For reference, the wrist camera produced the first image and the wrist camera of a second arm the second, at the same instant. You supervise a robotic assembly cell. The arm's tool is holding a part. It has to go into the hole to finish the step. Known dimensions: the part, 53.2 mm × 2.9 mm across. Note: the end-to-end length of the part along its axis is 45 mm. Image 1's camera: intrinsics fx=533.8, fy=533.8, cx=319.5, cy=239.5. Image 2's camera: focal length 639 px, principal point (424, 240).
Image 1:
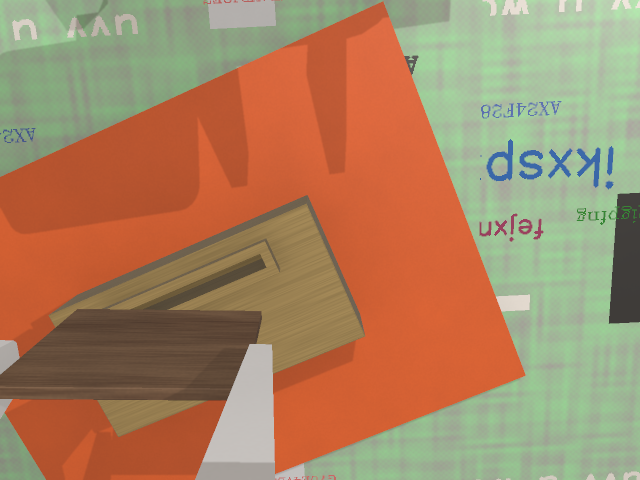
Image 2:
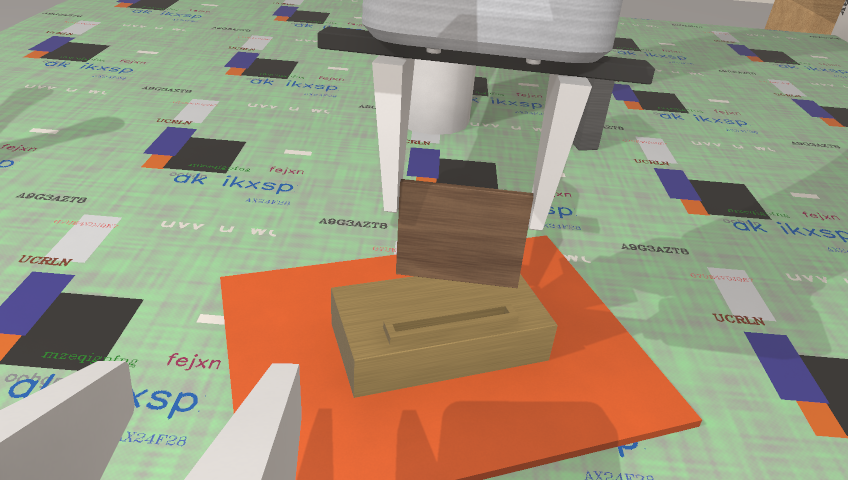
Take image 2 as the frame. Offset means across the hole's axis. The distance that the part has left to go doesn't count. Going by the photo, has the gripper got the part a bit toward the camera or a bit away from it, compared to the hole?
A bit toward the camera, 0.9 mm.
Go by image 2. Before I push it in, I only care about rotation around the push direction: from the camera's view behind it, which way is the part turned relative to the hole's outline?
Clockwise
